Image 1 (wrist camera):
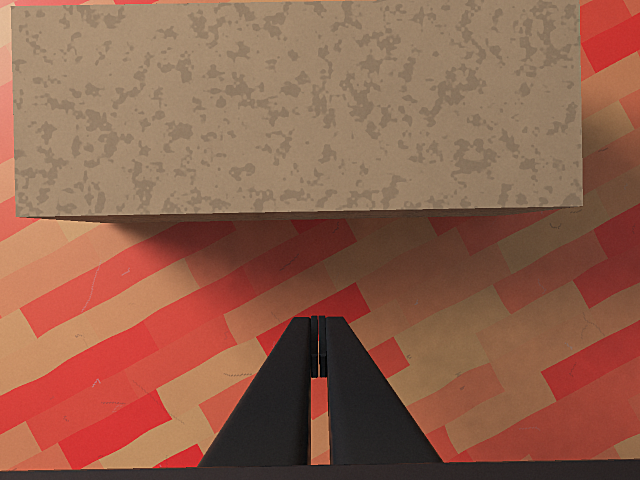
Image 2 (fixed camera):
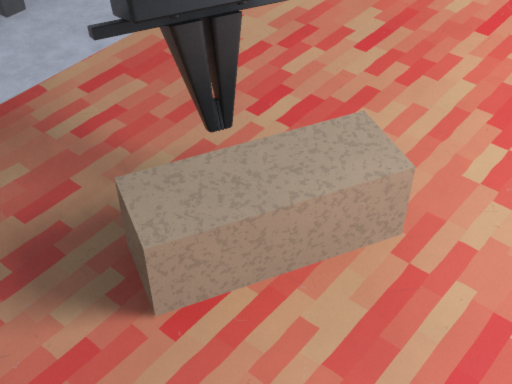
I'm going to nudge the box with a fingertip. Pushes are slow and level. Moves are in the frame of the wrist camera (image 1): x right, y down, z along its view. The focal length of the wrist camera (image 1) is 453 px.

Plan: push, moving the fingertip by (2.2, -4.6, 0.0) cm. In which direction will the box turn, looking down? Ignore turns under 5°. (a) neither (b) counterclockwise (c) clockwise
b

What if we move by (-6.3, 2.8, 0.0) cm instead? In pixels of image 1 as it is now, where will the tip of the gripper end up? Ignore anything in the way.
(77, 430)

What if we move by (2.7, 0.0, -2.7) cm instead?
(453, 351)
